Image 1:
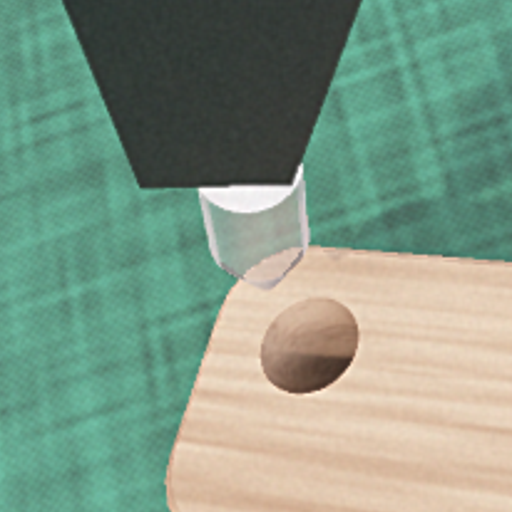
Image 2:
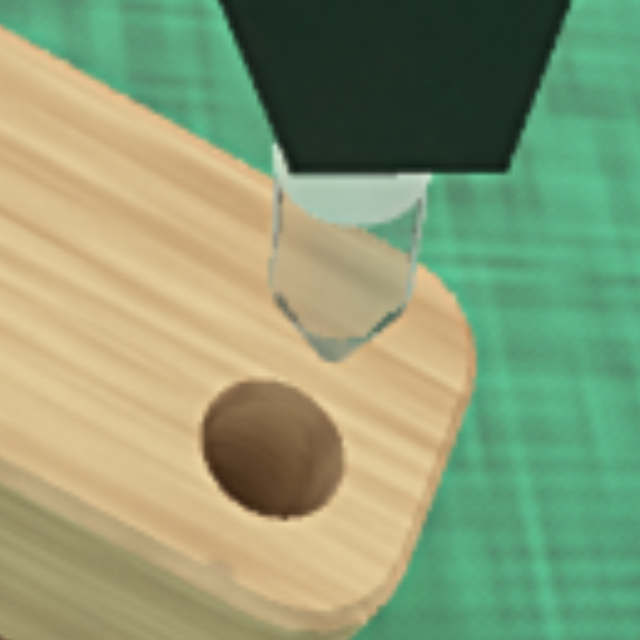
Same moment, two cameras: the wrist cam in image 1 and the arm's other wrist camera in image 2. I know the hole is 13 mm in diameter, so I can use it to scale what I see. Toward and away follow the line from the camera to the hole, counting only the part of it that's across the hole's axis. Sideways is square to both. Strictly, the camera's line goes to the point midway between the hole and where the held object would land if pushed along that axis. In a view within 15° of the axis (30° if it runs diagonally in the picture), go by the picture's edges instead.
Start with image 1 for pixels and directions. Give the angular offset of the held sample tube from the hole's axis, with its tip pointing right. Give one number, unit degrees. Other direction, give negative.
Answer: -15

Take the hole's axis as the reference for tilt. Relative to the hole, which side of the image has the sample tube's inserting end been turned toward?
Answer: Left

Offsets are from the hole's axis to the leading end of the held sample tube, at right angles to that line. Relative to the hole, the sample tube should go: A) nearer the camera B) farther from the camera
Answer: B

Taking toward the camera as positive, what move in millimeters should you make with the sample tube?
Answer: -1.0 mm

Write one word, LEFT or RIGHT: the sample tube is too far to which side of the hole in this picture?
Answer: RIGHT

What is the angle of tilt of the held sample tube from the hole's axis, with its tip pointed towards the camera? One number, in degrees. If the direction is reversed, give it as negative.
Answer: -13

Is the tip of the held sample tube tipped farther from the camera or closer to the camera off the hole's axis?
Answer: farther
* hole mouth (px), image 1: (309, 345)
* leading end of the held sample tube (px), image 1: (265, 280)
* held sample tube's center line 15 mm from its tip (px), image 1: (255, 213)
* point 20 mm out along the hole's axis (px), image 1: (242, 267)
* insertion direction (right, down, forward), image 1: [0.37, 0.54, 0.75]
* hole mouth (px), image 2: (273, 448)
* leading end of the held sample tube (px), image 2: (333, 348)
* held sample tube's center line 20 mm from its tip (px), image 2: (349, 199)
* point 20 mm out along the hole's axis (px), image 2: (367, 334)
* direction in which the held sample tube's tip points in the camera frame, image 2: [-0.12, 0.63, 0.76]
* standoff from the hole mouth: 16.7 mm
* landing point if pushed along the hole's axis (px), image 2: (257, 442)
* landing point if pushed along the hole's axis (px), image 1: (320, 344)
